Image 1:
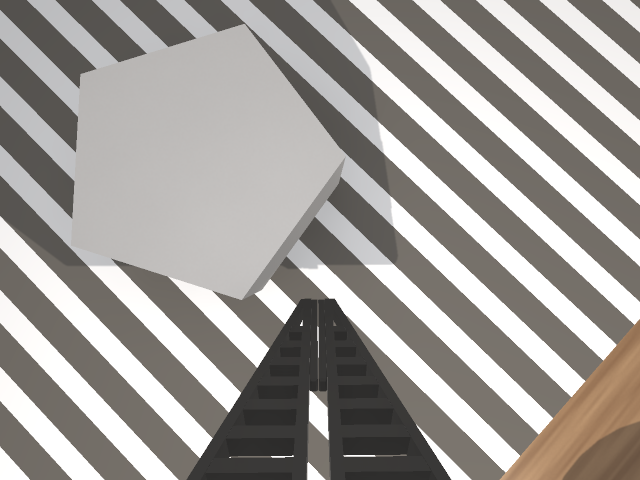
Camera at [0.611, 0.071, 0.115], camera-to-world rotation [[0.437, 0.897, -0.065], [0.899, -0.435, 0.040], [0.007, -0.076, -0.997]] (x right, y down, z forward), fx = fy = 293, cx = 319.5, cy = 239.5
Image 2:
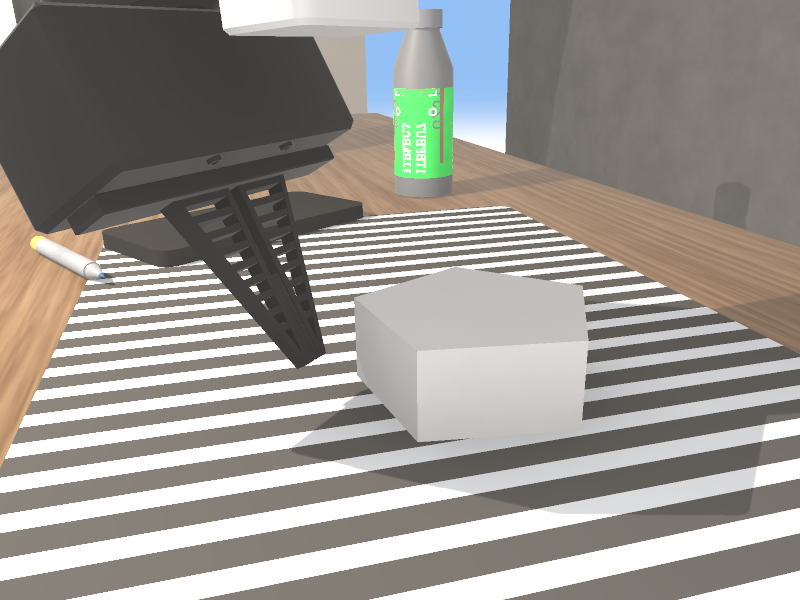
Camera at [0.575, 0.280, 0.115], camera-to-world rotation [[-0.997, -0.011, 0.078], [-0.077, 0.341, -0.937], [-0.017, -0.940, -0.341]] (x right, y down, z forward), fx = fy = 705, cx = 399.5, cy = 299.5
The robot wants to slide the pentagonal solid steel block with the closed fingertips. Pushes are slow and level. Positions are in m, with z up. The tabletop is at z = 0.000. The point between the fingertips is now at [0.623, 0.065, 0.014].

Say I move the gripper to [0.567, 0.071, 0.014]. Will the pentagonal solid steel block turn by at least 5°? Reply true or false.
true

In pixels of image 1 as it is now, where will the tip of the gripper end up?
[264, 152]

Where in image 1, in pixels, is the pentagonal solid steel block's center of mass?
[215, 172]

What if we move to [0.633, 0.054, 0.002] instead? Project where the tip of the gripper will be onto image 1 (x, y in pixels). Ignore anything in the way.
[302, 337]

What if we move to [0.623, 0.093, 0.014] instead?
[390, 268]

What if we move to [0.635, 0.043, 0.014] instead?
[275, 364]

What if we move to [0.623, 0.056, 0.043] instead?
[282, 338]

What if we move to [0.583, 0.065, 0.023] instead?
[262, 191]
